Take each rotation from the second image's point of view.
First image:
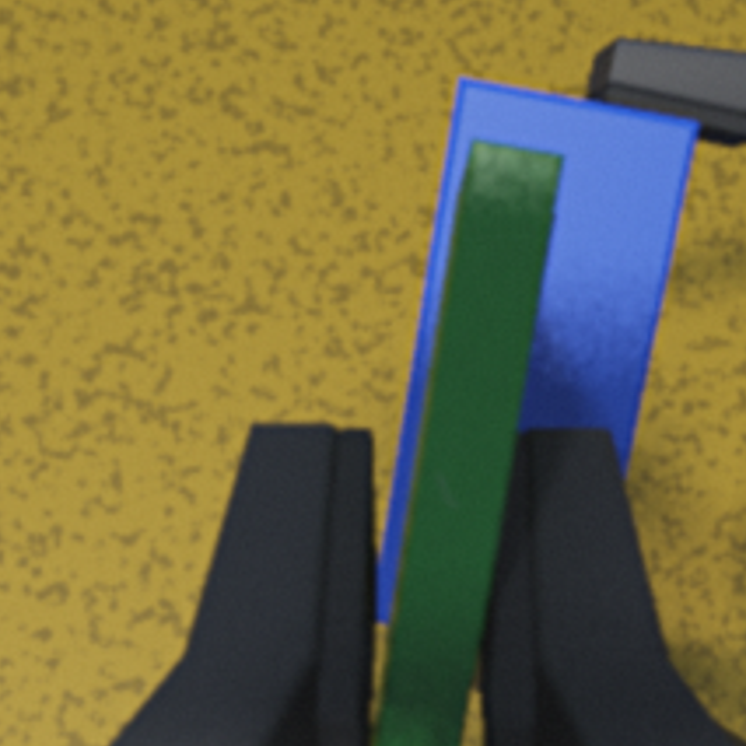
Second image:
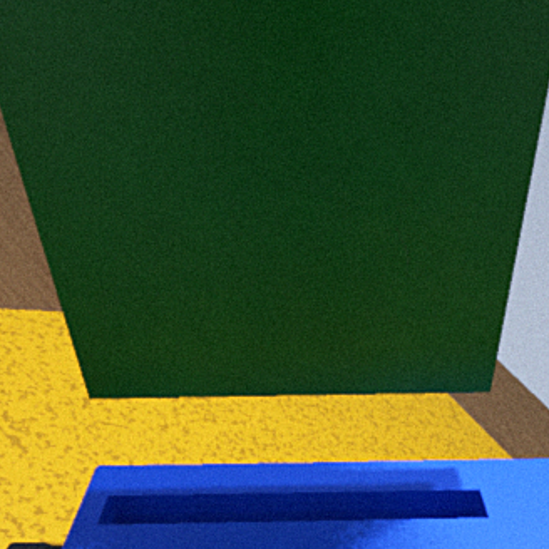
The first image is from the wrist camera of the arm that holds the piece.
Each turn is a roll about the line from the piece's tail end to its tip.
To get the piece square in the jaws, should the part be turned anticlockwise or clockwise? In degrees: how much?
Anticlockwise, 8°
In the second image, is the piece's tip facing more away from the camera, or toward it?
Away
